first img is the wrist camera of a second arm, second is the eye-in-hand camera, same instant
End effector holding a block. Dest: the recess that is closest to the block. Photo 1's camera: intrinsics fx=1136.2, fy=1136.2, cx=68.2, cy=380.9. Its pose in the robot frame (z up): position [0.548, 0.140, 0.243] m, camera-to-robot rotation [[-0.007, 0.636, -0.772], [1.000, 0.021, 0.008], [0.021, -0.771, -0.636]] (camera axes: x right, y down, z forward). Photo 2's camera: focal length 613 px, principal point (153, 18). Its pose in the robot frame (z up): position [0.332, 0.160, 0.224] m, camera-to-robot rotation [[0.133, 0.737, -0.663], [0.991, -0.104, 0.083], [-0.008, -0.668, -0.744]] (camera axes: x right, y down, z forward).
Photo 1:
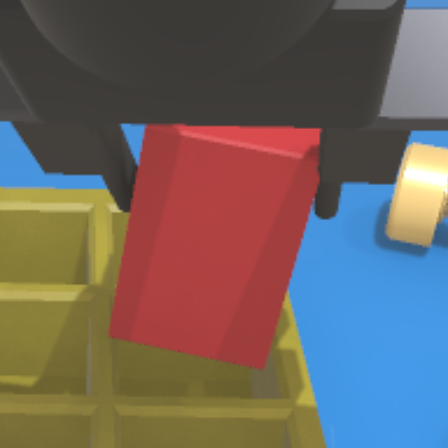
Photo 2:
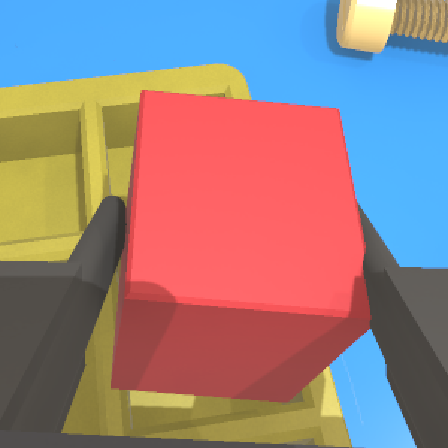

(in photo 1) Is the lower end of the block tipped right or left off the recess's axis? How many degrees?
Left, 6°
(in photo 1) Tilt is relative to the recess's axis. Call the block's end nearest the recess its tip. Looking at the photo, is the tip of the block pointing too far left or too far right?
It's pointing too far left.
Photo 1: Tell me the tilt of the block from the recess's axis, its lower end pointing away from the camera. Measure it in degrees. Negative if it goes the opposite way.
-1
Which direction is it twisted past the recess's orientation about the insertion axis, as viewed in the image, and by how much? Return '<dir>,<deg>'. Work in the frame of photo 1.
clockwise,11
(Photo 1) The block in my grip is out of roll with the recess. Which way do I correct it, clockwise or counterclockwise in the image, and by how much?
Counterclockwise, by 11°.
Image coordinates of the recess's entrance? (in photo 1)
(195, 343)
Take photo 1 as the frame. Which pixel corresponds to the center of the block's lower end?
(193, 311)
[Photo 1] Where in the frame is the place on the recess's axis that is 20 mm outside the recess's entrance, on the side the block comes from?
(201, 287)
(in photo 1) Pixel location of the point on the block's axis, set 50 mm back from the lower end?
(229, 156)
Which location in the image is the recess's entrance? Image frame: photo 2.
(202, 319)
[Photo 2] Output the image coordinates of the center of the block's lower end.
(198, 303)
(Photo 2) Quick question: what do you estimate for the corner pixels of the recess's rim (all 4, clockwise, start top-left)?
(114, 250), (261, 230), (305, 399), (130, 427)
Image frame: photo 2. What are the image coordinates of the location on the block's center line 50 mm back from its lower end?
(232, 222)
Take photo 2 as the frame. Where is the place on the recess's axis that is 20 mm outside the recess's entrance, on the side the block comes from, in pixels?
(206, 295)
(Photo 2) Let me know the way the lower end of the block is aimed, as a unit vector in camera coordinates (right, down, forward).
[-0.09, 0.68, 0.73]
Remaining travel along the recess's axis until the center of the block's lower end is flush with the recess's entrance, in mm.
10.8 mm
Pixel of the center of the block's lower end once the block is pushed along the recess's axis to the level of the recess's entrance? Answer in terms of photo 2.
(196, 315)
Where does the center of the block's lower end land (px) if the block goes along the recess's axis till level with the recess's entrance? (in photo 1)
(189, 340)
